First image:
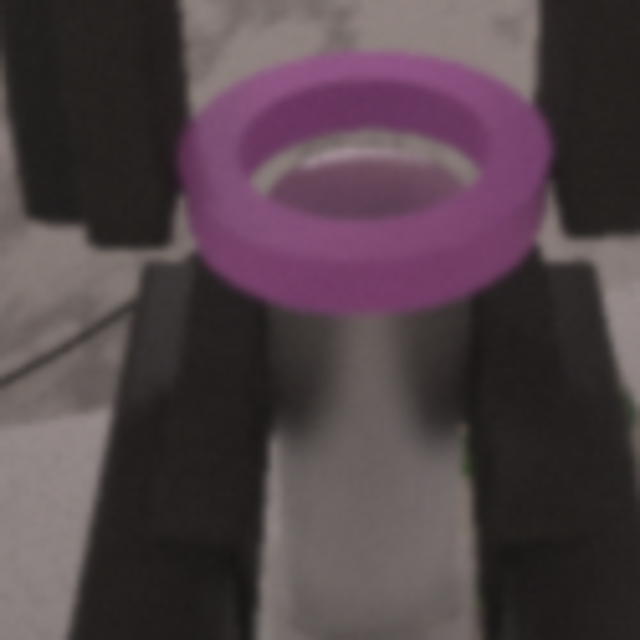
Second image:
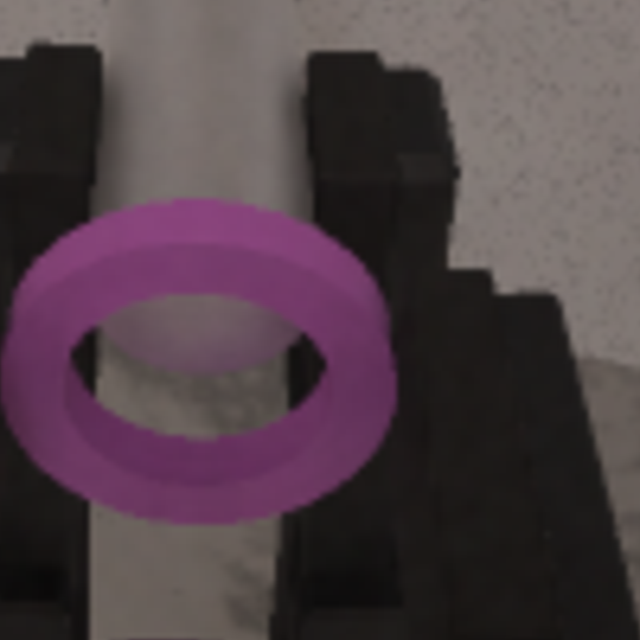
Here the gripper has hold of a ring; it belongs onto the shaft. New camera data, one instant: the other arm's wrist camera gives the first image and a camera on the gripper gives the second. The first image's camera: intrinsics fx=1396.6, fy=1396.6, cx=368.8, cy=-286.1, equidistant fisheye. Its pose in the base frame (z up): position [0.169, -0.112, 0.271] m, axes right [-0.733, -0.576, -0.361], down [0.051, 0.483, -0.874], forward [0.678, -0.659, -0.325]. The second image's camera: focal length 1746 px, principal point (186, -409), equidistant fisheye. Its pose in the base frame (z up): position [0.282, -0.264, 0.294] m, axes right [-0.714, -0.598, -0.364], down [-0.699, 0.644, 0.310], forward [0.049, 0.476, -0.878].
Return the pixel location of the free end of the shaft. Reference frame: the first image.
(369, 209)

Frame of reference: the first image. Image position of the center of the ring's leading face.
(366, 199)

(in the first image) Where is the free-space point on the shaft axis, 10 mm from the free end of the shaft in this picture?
(369, 116)

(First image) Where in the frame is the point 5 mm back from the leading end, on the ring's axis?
(364, 151)

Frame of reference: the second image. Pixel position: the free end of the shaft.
(203, 291)

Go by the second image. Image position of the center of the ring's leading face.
(199, 346)

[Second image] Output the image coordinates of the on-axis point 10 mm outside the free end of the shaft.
(204, 377)

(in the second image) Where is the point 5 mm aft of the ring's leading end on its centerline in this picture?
(197, 389)

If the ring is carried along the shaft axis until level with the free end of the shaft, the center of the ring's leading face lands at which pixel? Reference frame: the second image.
(199, 318)

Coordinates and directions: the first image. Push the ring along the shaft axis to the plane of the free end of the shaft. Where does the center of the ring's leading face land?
(366, 230)

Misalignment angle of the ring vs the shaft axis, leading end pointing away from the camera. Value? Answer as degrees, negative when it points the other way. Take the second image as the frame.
1

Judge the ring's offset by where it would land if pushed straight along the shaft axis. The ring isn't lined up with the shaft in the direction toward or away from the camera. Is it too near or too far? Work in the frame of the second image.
Too far
